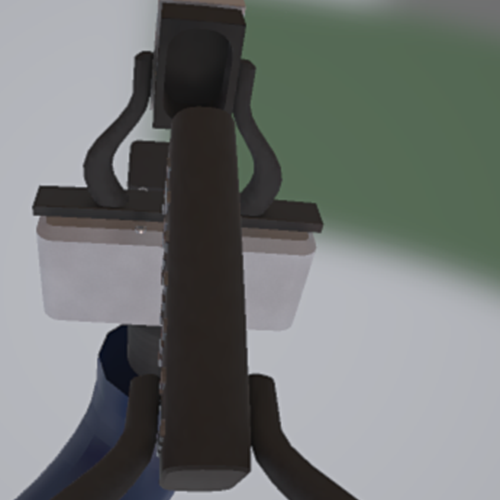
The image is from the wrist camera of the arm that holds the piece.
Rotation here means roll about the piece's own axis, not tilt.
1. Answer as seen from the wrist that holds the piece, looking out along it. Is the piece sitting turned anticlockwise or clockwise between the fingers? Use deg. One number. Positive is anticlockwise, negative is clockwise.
-6.6

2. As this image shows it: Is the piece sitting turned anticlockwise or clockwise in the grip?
Clockwise

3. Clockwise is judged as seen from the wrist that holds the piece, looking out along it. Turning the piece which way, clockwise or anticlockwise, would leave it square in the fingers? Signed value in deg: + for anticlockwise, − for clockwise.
6.6

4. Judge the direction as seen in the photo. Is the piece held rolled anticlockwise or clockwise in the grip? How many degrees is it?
Clockwise, 6.6°
